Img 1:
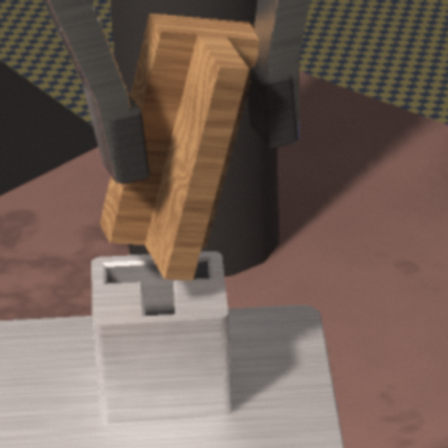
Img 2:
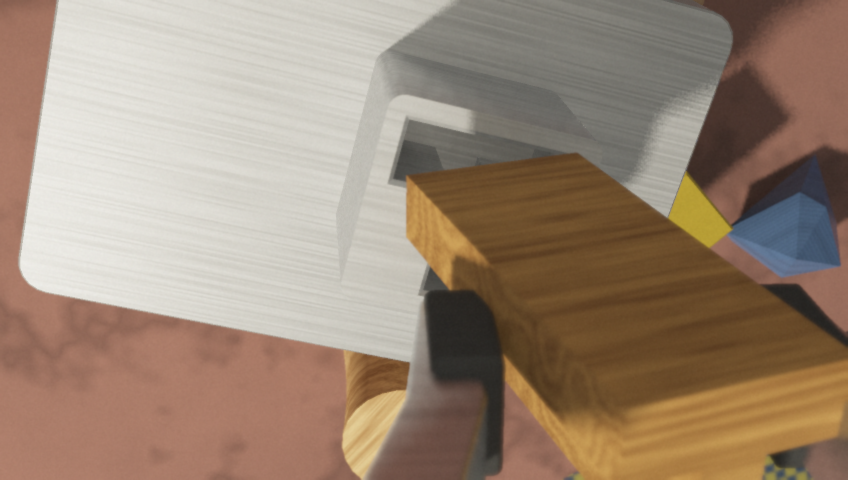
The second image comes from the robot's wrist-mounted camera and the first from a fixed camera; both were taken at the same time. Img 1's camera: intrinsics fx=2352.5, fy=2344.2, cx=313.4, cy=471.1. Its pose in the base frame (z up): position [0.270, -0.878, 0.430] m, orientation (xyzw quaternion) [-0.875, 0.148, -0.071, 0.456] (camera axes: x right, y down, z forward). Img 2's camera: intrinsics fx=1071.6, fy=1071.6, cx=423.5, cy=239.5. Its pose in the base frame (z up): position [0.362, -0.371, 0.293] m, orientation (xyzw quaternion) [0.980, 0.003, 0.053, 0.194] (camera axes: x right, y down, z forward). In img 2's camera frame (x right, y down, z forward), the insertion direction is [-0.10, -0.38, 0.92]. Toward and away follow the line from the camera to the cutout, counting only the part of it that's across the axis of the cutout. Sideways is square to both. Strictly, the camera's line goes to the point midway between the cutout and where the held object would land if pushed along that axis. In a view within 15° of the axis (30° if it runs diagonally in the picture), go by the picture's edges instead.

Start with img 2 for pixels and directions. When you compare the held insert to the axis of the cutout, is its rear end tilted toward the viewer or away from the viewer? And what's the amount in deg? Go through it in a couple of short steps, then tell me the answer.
Tip at x=490, y=247
50 mm back along its center line: x=711, y=473
If it were straight, that would be at x=580, y=465
The difference has a component of 67.5 px away from the viewer
At about 8.99 px/mm, that's 67.5 / 8.99 = 7.5 mm
Its rear end leans asin(7.5 / 50) = 9° that way, so its tip points toward the viewer
So: 9 degrees away
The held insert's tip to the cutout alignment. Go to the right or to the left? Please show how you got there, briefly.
Tip at x=490, y=247, cutout at x=470, y=220
Gap along the axis ≈ 8.9 mm
Pushed straight in, it lands at x=480, y=222
Its miss has a component of 8.8 px to the right
Scale that way ≈ 7.21 px/mm
Offset = 8.8 / 7.21 = 1.2 mm
So: left
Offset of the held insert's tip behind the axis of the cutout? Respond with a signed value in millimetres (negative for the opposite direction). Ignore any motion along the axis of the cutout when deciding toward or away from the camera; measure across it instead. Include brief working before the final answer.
Img 2: tip at x=490, y=247, cutout at x=470, y=220
Img 1: tip at x=163, y=252, cutout at x=158, y=287
Let g be the gap along the axis, d the offset away from img 2's camera, and s the offset to the right in img 2
s ≈ 1.2 mm
In img 2 it looks 4.2 mm out along the axis: 0.39 g + 0.92 d - 0.01 s = 4.2
In img 1 it looks 7.7 mm out along the axis: 0.86 g - 0.4 d + 0.3 s = 7.7
Solving: g = 8.9 mm, d = 0.8 mm
So: 0.8
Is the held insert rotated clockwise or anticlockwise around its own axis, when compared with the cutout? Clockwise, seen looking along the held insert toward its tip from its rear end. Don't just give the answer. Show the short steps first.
Across its tip, its midline runs from x=405, y=260 to x=570, y=234
Matched to the cutout, that would run from x=409, y=238 to x=566, y=255
So it's rolled about 15° anticlockwise
So: anticlockwise
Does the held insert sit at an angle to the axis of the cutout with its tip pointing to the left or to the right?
left
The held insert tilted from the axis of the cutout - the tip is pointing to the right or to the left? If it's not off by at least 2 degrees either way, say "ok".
left
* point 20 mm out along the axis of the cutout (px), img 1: x=154, y=210
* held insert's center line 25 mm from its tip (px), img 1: x=187, y=156
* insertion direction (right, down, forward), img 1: [0.01, 0.82, 0.57]
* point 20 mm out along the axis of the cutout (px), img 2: x=493, y=280
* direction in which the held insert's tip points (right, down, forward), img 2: [-0.36, -0.41, 0.84]
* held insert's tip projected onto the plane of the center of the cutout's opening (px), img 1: x=164, y=286
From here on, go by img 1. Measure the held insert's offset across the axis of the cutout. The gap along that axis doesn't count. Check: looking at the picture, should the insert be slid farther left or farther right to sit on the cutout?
Farther left
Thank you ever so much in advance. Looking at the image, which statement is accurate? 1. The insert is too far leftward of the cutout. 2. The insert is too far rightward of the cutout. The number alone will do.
2
